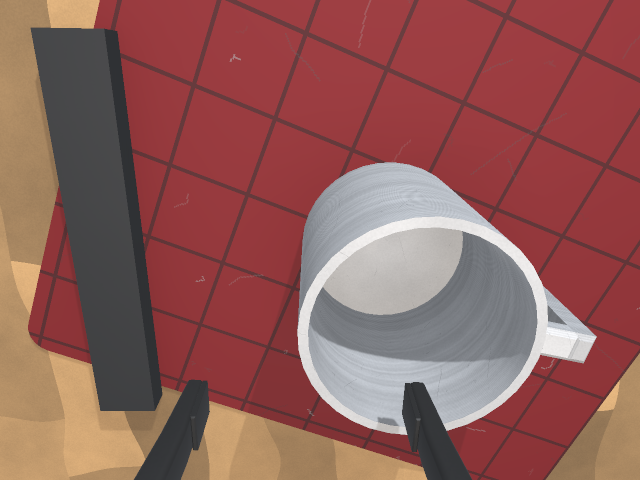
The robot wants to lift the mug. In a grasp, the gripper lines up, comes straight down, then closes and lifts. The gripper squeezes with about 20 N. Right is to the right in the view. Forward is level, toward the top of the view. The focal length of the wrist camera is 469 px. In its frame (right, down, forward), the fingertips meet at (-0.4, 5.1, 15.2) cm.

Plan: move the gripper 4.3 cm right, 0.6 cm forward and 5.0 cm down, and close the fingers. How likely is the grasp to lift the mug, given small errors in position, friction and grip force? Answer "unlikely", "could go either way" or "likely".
unlikely

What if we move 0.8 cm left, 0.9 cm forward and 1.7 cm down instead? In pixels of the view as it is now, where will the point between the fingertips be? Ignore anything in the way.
(283, 344)

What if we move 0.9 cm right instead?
(333, 396)

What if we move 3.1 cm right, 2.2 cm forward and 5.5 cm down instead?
(381, 267)

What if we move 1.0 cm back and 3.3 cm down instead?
(307, 362)

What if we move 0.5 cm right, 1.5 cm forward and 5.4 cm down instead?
(319, 282)

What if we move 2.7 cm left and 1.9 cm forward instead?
(218, 346)
